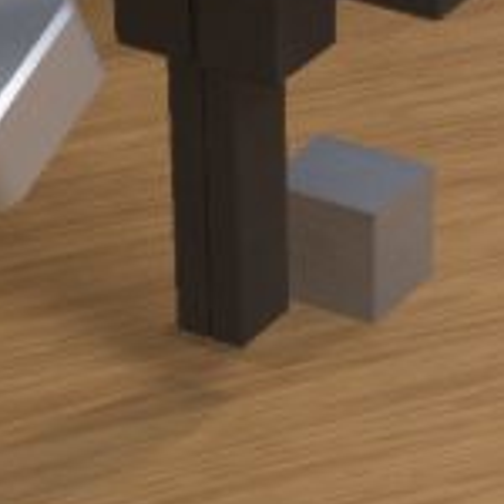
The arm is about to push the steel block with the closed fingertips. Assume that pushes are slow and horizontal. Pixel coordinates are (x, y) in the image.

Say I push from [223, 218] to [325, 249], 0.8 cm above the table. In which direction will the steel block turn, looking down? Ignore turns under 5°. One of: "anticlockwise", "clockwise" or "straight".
straight
